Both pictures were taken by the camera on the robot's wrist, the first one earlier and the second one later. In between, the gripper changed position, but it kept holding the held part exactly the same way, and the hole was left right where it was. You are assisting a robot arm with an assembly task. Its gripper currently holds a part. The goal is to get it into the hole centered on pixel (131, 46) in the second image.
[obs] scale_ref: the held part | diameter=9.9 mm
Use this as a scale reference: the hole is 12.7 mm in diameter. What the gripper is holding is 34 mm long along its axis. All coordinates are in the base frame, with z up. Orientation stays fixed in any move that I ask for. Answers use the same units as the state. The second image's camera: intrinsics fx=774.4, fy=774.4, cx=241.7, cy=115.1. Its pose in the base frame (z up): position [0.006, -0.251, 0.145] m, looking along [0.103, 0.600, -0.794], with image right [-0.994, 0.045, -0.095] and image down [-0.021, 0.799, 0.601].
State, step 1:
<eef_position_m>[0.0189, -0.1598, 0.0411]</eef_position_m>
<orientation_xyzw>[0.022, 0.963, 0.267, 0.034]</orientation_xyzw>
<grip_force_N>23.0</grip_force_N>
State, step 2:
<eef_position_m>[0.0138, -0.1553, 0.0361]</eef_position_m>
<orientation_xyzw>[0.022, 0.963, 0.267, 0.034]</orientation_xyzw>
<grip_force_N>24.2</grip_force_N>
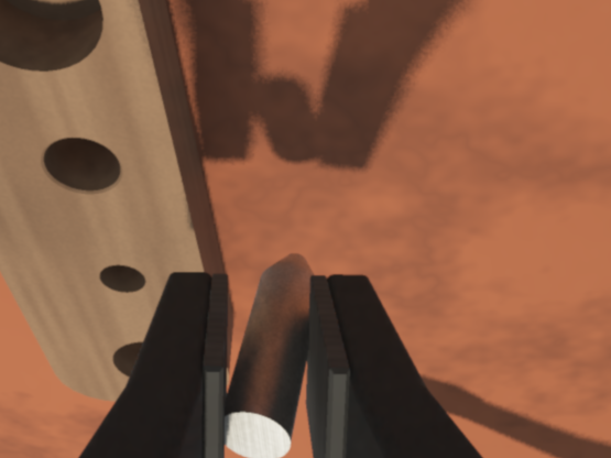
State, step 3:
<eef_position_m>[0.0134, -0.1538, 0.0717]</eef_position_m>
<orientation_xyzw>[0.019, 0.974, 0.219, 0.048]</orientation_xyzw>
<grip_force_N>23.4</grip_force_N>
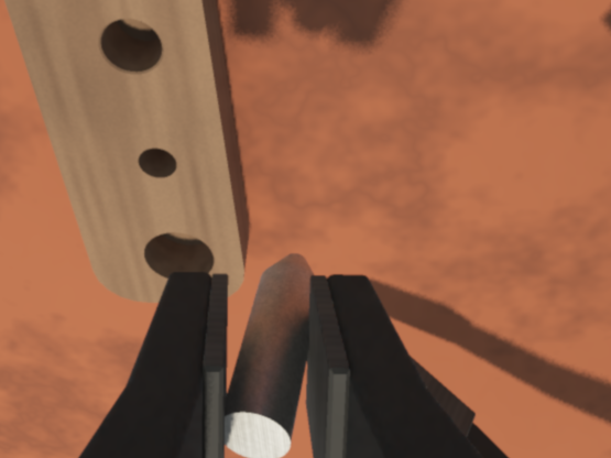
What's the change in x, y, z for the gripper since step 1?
[-0.0055, 0.0060, 0.0306]

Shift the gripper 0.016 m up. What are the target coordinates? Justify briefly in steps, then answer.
Now at [0.0134, -0.1538, 0.0717]
Move by [0.0000, 0.0000, 0.0160]
x: 0.0134 + 0.0000 = 0.0134
y: -0.1538 + 0.0000 = -0.1538
z: 0.0717 + 0.0160 = 0.0877
Final answer: [0.0134, -0.1538, 0.0877]

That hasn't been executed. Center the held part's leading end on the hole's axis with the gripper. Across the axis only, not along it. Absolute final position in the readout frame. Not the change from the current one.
[0.0484, -0.1693, 0.0717]
